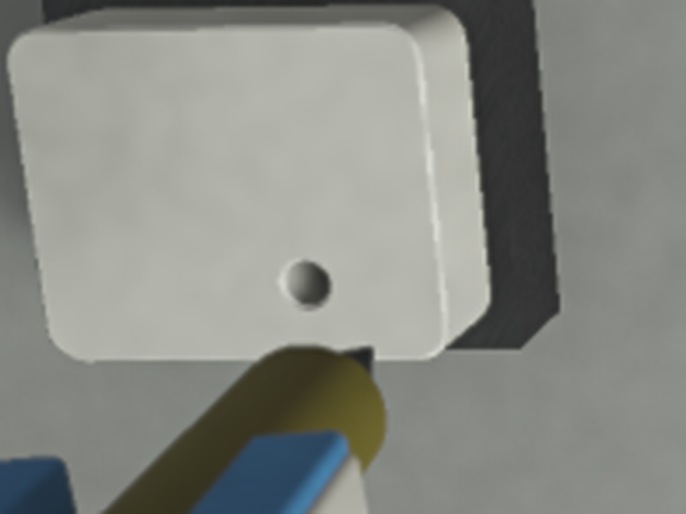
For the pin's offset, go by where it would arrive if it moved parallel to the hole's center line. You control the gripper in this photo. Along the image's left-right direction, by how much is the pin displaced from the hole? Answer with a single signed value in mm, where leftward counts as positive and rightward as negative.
-14.9 mm
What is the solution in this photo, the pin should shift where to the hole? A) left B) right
A
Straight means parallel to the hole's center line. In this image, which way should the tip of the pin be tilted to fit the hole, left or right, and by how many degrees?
Right, 4.7 degrees
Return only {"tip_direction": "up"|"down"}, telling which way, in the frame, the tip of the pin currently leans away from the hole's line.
{"tip_direction": "up"}
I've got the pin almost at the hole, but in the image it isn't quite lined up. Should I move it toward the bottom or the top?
bottom
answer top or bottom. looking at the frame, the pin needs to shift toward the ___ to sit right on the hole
bottom
